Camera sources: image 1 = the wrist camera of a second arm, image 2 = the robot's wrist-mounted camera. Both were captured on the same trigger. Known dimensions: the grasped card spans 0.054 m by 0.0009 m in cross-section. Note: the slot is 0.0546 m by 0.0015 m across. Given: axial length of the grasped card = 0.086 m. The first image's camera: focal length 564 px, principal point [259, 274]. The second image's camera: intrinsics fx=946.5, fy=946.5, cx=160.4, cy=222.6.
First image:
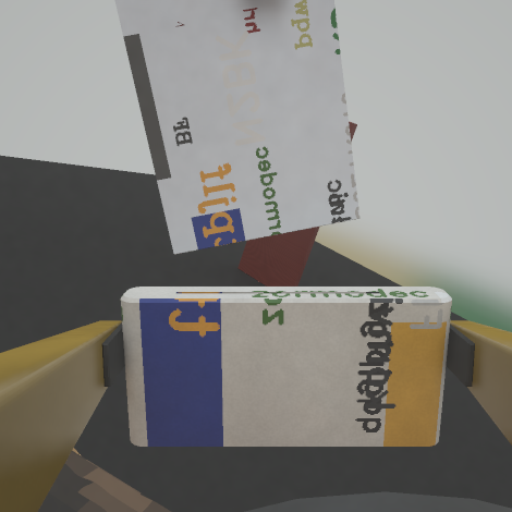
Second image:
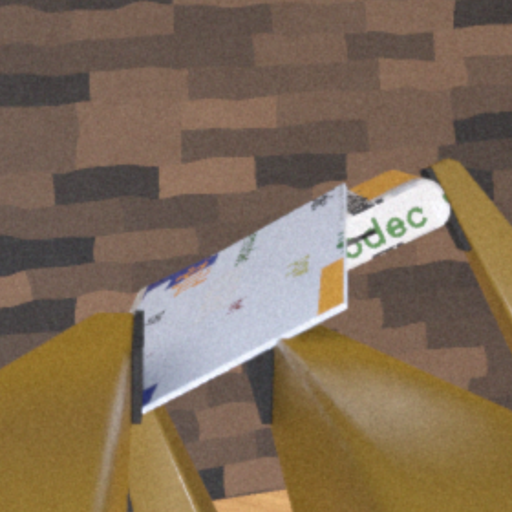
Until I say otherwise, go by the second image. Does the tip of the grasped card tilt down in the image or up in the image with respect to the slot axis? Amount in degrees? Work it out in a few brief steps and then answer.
Tip at [243, 240]
50 mm back along its center line: [216, 310]
If it were straight, that would be at [251, 276]
The difference has a component of 35.2 px down in the image
At about 5.36 px/mm, that's 35.2 / 5.36 = 6.6 mm
Its tail end leans asin(6.6 / 50) = 8° that way, so its tip points up in the image
Answer: 8° up

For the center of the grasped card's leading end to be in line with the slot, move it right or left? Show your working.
Tip at [243, 240], slot at [275, 278]
Gap along the axis ≈ 12.6 mm
Pushed straight in, it lands at [242, 234]
Its miss has a component of 33.7 px left
Scale that way ≈ 4.03 px/mm
Offset = 33.7 / 4.03 = 8.4 mm
Answer: Right

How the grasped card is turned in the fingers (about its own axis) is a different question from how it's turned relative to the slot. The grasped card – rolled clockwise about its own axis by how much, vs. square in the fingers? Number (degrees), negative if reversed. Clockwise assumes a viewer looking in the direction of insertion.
-33

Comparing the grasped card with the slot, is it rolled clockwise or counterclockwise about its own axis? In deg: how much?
5° counterclockwise

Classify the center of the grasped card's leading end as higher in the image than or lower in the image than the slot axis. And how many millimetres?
11.0 mm higher

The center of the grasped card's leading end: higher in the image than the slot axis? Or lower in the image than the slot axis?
Higher

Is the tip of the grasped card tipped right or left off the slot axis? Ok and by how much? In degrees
7° right

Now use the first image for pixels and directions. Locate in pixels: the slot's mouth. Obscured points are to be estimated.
[277, 292]

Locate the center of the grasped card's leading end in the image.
[267, 236]

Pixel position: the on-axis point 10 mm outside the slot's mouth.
[278, 256]

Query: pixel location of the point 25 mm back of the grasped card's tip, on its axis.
[252, 148]

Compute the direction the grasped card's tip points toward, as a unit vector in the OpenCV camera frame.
[0.17, 0.93, 0.32]

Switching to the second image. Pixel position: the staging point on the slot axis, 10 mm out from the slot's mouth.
[277, 285]

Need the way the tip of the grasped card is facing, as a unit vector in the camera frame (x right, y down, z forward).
[0.18, -0.24, 0.95]

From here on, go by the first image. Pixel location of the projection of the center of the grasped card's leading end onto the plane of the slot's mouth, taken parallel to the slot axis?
[267, 278]

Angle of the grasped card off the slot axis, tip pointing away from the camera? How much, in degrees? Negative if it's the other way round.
4

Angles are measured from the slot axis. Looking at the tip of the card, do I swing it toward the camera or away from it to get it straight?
Toward
